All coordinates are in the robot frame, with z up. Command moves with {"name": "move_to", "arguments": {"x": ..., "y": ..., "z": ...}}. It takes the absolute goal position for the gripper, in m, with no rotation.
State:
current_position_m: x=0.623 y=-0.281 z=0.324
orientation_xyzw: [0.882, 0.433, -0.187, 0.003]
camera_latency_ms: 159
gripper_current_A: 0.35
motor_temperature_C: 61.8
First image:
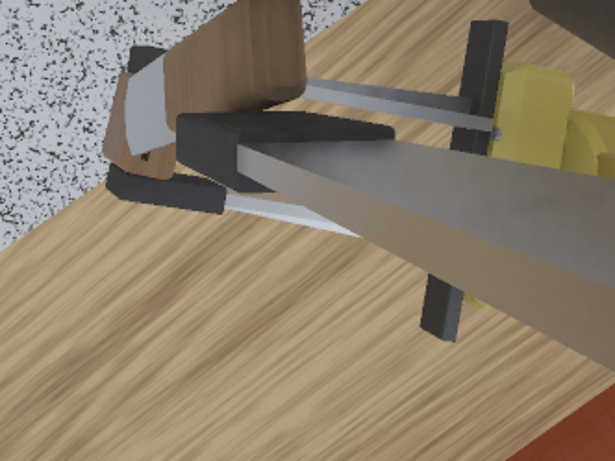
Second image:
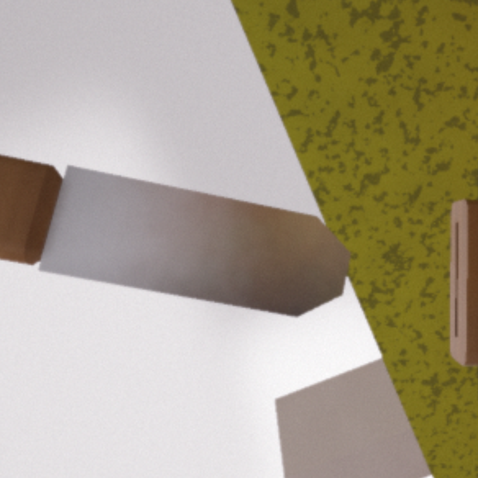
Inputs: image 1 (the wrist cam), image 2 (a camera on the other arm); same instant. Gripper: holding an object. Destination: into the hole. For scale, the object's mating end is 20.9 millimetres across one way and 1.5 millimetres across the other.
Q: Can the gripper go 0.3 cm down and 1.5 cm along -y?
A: {"name": "move_to", "arguments": {"x": 0.623, "y": -0.296, "z": 0.321}}
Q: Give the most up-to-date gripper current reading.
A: 0.35 A
